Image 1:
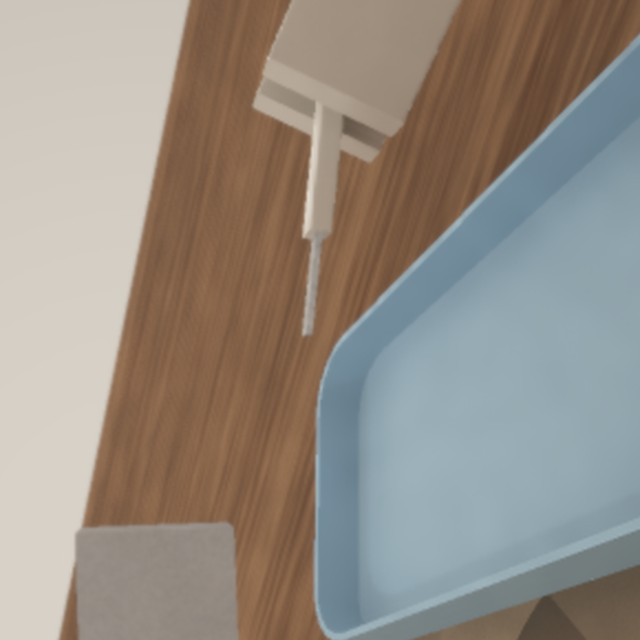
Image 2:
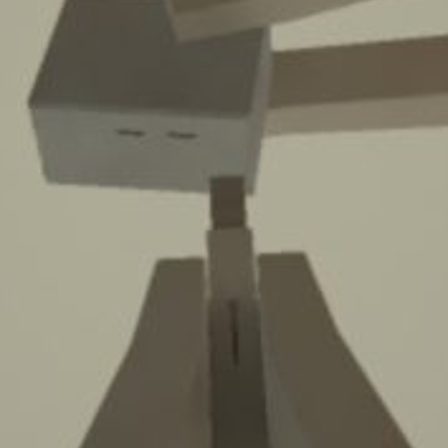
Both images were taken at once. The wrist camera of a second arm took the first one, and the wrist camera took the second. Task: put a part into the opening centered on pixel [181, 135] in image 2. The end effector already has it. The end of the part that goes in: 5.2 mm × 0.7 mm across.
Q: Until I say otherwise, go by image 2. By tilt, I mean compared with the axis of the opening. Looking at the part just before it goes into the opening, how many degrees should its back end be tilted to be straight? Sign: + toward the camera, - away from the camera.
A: -8.4°

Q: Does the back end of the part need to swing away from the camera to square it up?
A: Yes

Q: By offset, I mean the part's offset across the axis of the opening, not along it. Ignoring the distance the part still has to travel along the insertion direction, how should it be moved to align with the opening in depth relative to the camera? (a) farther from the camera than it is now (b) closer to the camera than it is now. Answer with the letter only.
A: a

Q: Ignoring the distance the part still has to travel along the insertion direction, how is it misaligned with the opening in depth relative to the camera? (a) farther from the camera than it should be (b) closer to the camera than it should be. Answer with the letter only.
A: b

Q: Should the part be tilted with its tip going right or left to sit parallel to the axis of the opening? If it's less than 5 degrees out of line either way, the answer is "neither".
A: right

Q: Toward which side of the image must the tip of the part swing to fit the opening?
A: Right
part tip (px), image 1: [306, 335]
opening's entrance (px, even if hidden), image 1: [189, 527]
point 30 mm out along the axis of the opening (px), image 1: [181, 321]
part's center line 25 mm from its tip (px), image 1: [326, 137]
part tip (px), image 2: [226, 177]
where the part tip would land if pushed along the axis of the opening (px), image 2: [245, 70]
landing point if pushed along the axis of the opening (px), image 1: [313, 518]
